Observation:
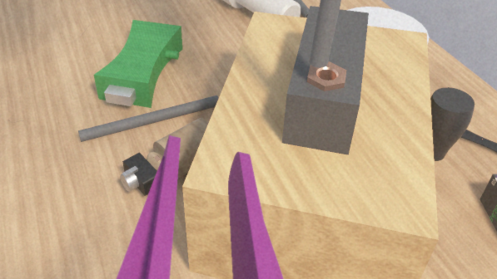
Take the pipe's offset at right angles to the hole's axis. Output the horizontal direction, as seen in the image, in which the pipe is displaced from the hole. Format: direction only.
left
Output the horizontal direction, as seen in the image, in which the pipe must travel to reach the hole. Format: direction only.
right
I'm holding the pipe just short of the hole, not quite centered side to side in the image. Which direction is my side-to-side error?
Leftward.
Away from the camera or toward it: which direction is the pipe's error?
Toward the camera.
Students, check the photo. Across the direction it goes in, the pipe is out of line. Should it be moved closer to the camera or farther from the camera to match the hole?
Farther
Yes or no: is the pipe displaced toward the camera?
Yes
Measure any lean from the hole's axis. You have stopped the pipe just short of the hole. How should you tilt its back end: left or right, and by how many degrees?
Left, 2°
